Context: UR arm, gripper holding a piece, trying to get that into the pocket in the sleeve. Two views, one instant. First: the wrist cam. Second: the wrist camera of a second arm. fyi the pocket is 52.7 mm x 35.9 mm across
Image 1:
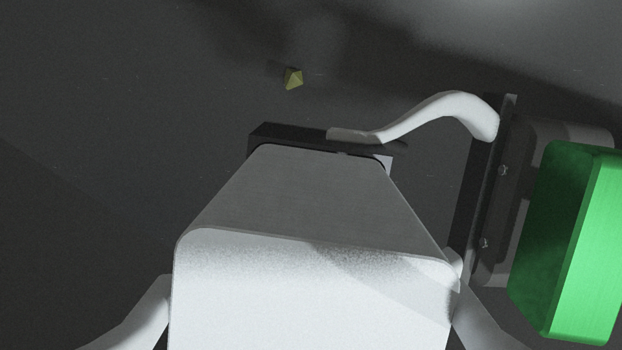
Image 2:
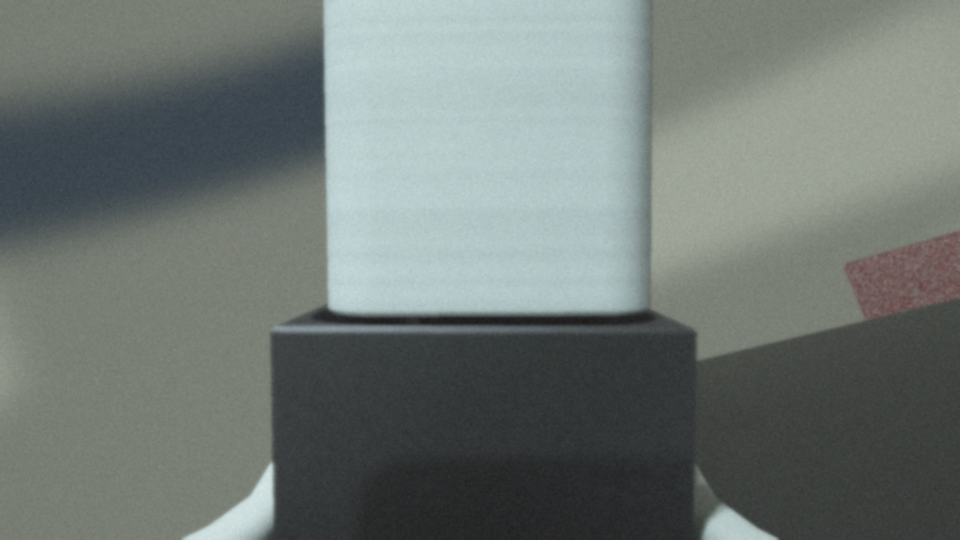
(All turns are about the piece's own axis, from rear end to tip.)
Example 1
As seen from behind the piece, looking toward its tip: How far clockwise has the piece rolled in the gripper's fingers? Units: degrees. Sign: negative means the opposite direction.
7.7
